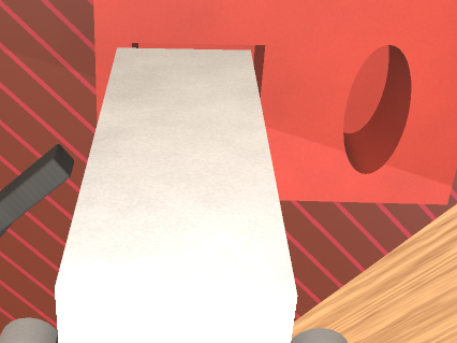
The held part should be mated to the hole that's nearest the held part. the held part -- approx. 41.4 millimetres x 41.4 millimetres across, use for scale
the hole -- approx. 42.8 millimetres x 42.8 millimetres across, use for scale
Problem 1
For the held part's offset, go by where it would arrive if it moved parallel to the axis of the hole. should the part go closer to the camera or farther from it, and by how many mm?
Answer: farther from the camera, 2 mm
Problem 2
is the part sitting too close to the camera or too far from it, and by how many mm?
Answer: too close to the camera, 2 mm
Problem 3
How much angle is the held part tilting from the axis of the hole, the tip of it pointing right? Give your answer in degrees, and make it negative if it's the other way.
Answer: 0
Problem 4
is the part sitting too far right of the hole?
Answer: no
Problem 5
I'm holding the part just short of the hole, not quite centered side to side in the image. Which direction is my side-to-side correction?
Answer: Rightward.
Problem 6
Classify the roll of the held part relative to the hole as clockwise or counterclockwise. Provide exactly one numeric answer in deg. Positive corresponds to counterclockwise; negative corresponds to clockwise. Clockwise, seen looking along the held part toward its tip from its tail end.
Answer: 0
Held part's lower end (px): [181, 113]
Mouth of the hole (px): [195, 108]
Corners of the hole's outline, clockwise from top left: [132, 42], [265, 45], [253, 169], [132, 166]
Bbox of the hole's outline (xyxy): [132, 42, 265, 169]
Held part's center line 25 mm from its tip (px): [180, 144]
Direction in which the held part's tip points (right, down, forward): [0.06, -0.58, 0.81]
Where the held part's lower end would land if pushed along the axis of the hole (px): [181, 101]
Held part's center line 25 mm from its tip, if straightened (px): [180, 144]
